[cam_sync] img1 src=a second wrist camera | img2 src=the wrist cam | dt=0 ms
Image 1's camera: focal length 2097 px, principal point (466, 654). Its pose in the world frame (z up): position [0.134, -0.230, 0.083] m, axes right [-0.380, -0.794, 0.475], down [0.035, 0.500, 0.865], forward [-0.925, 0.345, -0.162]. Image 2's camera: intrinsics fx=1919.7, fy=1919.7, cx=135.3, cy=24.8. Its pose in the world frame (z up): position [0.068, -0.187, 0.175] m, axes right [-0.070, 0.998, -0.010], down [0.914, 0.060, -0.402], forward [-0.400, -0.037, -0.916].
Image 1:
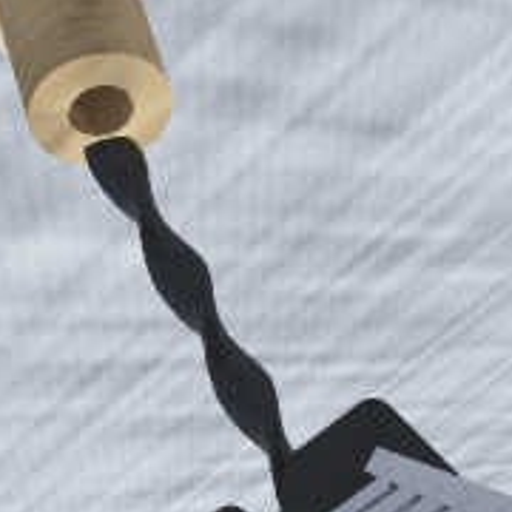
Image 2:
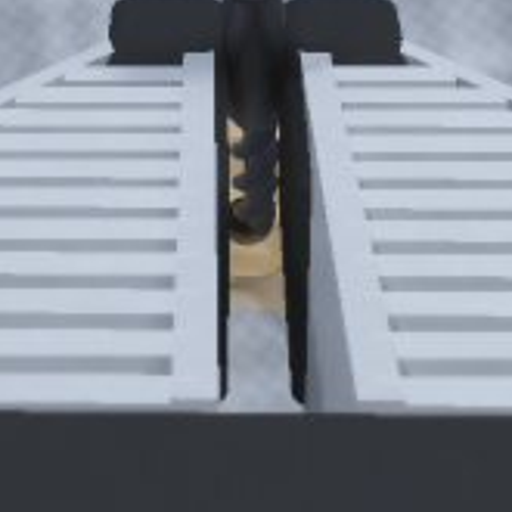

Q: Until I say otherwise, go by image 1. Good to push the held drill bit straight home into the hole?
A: Not yet. Tilt the held drill bit's rear end 11° left and 14° closer to the camera, pivoting on its leading end. Shift the held drill bit 1 mm closer to the camera. Then guide it straight in.
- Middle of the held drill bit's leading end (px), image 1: (107, 145)
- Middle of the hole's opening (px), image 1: (101, 111)
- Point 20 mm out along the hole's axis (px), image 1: (173, 343)
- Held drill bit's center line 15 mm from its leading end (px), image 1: (214, 335)
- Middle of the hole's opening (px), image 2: (247, 220)
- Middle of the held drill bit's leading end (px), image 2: (254, 218)
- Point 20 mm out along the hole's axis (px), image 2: (253, 239)
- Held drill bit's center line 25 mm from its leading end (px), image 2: (254, 132)
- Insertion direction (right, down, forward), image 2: [0.04, 0.04, 1.00]
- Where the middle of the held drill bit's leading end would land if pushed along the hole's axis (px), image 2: (253, 216)
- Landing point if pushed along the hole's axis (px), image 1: (99, 118)
